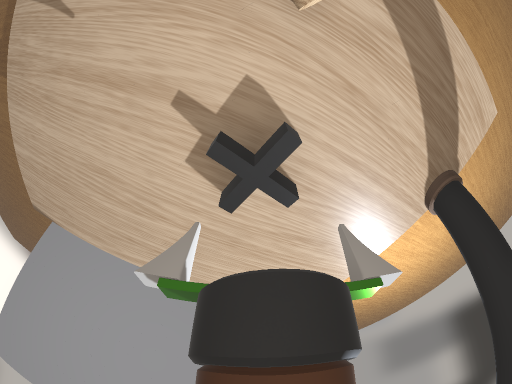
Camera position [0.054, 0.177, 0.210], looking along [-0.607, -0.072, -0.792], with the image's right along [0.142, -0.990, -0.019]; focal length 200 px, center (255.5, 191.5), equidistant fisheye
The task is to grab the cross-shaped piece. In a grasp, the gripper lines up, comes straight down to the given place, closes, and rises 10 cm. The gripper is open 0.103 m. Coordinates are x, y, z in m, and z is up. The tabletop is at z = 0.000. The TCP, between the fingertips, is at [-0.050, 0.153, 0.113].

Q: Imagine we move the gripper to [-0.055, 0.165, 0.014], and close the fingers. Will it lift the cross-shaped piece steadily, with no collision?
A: Yes.

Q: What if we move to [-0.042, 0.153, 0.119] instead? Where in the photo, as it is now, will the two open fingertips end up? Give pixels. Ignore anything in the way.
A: [198, 222] and [345, 224]

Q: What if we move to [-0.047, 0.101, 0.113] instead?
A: [272, 229] and [390, 226]
